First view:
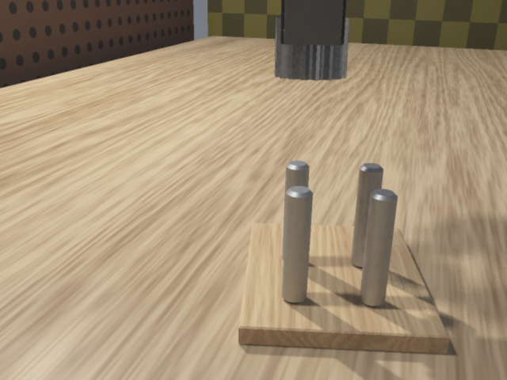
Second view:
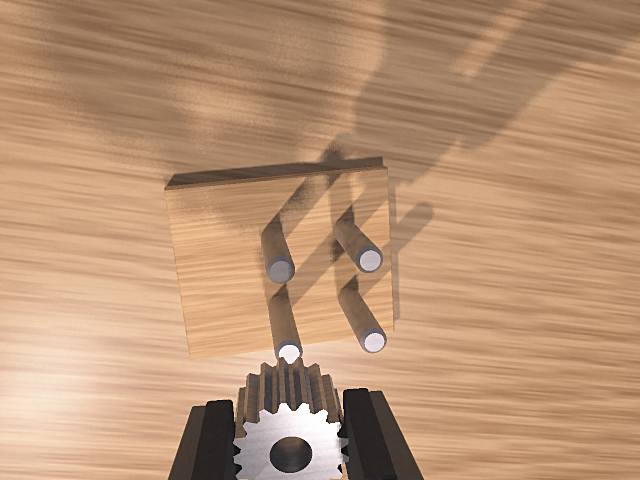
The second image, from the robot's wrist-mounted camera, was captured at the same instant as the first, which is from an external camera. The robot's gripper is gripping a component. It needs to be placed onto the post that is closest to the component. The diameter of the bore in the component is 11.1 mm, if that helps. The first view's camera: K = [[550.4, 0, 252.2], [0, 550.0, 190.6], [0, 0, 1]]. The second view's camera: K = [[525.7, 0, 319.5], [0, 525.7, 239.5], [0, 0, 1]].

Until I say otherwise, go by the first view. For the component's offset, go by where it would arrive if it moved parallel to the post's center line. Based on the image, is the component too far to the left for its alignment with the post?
No
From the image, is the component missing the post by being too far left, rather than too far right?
No
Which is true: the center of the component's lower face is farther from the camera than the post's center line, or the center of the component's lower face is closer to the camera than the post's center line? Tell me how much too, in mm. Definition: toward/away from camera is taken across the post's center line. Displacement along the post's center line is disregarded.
Farther, 3.9 mm
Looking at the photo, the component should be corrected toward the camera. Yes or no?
Yes
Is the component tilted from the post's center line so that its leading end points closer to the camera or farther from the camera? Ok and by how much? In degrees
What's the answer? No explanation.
Closer, 3 degrees
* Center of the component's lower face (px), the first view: [310, 76]
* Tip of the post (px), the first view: [297, 163]
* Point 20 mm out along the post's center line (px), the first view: [300, 119]
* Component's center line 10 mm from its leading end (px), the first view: [311, 52]
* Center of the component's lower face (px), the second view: [287, 402]
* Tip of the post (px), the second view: [289, 354]
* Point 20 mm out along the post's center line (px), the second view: [294, 381]
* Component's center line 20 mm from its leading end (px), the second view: [290, 445]
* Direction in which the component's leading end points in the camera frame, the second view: [-0.09, -0.27, 0.96]
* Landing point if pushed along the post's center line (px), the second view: [278, 347]
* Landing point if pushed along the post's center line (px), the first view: [305, 160]
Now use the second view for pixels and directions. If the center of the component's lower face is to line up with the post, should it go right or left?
Right
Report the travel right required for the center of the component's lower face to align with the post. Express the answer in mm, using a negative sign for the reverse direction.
3.4
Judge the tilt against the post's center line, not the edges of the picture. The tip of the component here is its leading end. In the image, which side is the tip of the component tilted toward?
Right
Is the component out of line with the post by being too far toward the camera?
Yes
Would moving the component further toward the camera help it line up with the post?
No
